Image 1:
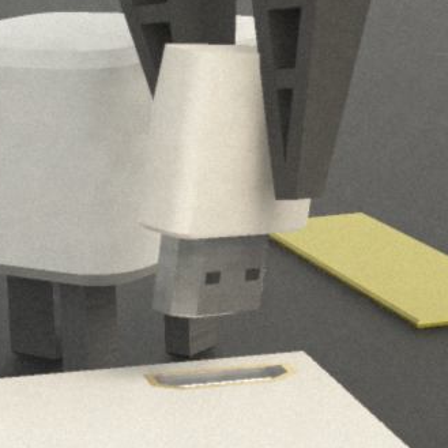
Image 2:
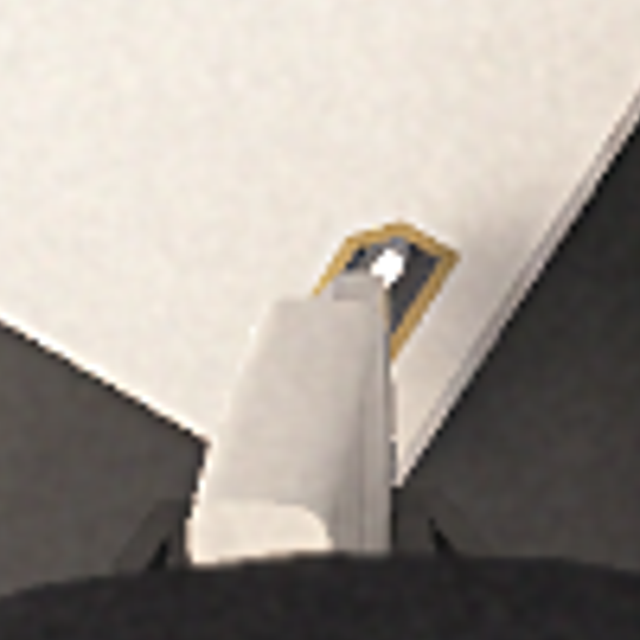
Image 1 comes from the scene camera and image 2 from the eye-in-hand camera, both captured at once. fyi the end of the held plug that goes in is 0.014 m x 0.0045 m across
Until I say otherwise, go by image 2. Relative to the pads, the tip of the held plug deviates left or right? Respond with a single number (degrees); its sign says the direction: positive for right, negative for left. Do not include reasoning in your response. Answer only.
12
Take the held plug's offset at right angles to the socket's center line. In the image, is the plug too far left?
No
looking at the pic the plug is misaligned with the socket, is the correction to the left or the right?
to the left
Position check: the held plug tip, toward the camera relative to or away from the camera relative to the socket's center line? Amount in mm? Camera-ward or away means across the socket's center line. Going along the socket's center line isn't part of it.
toward, 0.6 mm
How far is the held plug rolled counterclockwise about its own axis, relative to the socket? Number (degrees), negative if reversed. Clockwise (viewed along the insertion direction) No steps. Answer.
32
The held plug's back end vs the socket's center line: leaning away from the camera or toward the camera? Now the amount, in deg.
away, 8 deg
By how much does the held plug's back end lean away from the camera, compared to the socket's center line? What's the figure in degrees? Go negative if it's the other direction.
8
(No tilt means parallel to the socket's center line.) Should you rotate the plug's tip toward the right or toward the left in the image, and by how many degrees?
Toward the left, 3°
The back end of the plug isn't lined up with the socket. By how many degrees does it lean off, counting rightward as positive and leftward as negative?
-3°
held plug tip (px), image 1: (212, 310)
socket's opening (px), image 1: (222, 376)
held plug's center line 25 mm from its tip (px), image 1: (243, 79)
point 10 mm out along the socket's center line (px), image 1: (220, 288)
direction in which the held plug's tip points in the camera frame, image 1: [-0.09, 0.96, 0.26]
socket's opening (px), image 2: (350, 330)
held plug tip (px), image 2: (355, 371)
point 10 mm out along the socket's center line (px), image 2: (338, 395)
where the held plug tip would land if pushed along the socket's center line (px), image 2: (363, 323)
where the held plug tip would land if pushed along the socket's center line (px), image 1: (214, 376)
